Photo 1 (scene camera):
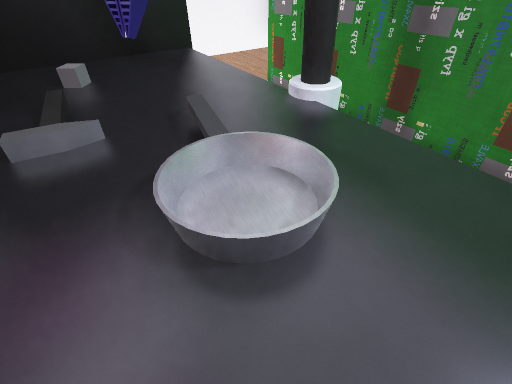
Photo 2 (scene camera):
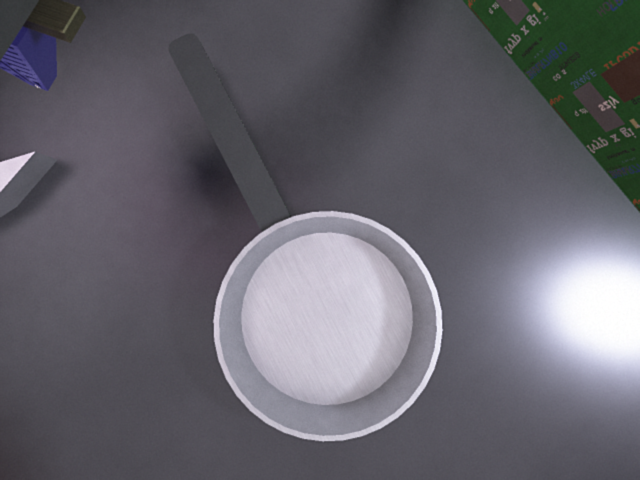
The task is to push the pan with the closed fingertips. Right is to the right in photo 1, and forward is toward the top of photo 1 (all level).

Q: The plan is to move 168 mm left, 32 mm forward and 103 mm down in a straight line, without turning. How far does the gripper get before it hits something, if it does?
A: About 182 mm
